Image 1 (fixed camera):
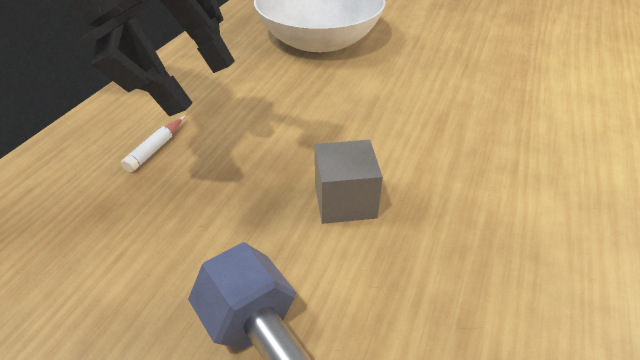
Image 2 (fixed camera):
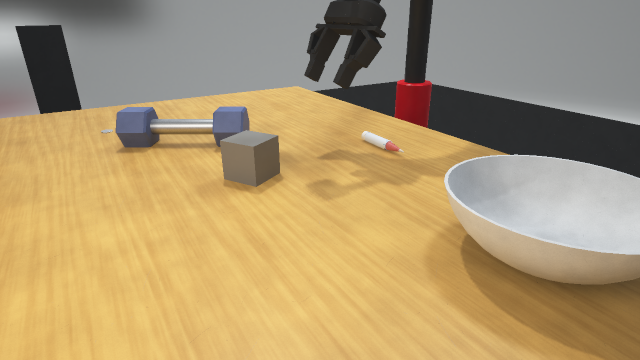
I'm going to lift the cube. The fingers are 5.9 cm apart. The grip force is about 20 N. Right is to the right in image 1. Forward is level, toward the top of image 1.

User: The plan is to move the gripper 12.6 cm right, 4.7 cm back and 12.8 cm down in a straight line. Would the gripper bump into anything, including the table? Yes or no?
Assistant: Yes
